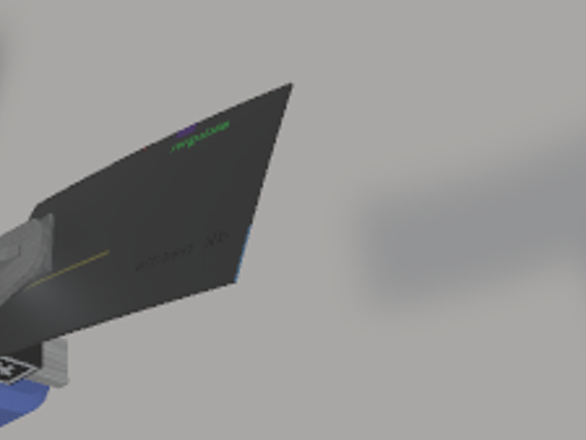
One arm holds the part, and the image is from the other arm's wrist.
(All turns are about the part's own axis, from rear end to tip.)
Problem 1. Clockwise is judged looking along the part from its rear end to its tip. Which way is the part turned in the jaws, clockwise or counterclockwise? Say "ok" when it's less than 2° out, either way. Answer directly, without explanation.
counterclockwise
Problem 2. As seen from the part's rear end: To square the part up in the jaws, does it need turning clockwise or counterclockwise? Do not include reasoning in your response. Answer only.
clockwise
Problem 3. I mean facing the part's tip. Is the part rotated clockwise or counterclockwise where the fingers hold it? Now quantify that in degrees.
clockwise, 16°
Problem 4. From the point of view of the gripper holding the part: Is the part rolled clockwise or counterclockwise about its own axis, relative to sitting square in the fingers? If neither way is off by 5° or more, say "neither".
counterclockwise
